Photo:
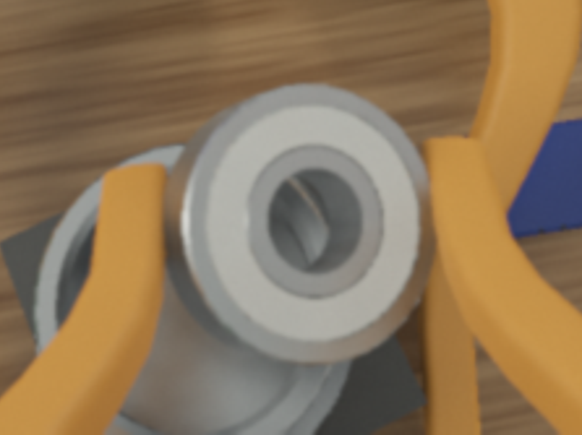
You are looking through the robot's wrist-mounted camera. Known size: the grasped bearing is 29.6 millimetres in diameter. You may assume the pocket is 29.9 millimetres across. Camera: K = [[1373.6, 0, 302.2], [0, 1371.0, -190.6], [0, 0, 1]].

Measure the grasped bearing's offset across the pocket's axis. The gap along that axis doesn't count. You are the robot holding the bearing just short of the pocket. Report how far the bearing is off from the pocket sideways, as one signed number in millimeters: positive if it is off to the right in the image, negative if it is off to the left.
+11.5 mm
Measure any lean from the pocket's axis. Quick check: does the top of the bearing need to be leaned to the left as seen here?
Yes.
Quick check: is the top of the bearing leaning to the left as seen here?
No.
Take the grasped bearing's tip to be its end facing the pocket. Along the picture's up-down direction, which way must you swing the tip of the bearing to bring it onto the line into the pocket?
Downward
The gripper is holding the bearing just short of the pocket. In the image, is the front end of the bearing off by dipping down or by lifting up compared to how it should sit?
up
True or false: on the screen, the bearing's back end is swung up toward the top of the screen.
False
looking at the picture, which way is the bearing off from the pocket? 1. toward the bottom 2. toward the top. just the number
2
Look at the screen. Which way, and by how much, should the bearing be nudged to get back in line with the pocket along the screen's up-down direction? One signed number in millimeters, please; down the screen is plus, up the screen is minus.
+7.3 mm
